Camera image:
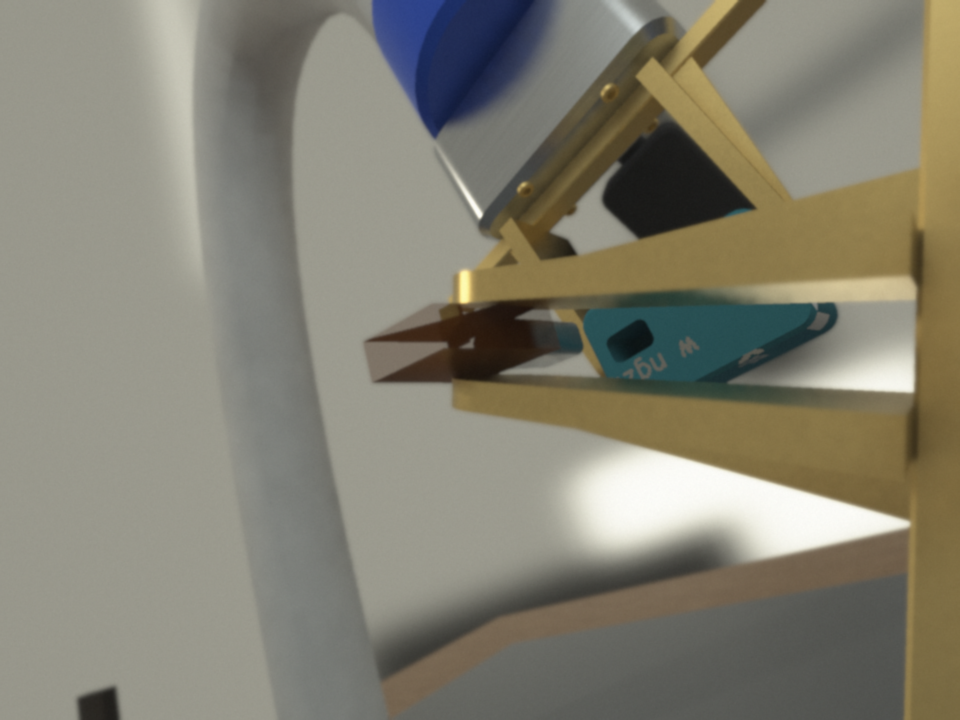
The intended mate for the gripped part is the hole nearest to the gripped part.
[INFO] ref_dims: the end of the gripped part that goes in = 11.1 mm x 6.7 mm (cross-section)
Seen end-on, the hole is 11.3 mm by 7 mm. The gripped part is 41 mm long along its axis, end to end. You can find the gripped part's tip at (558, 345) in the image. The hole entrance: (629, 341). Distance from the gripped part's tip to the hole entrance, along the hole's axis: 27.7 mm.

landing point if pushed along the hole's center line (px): (622, 345)
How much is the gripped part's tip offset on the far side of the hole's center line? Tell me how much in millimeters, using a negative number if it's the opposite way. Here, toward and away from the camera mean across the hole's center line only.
1.8
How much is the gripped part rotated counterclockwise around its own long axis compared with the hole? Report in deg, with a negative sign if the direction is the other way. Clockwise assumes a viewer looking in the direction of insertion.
-10.3
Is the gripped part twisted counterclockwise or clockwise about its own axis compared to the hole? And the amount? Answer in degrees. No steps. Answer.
10.3° clockwise
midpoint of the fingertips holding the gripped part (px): (472, 341)
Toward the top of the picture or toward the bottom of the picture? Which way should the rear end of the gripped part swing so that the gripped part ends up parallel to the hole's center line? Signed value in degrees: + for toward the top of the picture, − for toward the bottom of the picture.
0.0
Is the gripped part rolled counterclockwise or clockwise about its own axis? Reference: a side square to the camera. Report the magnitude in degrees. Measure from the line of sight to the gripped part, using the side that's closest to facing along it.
19.5° counterclockwise
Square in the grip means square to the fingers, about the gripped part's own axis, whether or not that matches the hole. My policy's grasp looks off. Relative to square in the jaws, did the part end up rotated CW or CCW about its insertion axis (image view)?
CCW
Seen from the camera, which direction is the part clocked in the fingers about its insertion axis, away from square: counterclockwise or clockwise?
counterclockwise
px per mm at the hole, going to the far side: 4.0
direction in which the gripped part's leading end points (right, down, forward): [0.64, -0.01, 0.77]
